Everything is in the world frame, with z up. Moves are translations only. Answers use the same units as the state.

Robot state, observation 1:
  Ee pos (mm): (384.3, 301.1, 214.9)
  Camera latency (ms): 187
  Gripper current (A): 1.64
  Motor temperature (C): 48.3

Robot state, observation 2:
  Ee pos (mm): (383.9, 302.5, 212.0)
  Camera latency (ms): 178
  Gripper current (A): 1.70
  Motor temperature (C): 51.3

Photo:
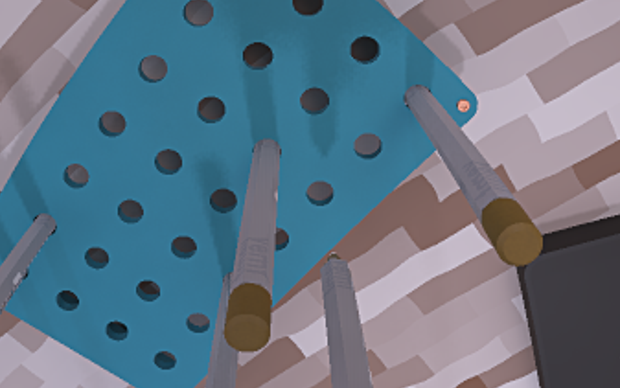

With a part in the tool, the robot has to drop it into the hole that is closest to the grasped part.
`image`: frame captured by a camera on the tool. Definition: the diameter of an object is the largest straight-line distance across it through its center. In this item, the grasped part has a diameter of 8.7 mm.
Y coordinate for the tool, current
302.5
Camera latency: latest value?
178 ms
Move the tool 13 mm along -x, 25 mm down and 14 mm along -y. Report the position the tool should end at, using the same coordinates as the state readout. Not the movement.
(370.9, 288.5, 187.0)
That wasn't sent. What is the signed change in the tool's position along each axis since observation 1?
(-0.4, 1.4, -2.9)
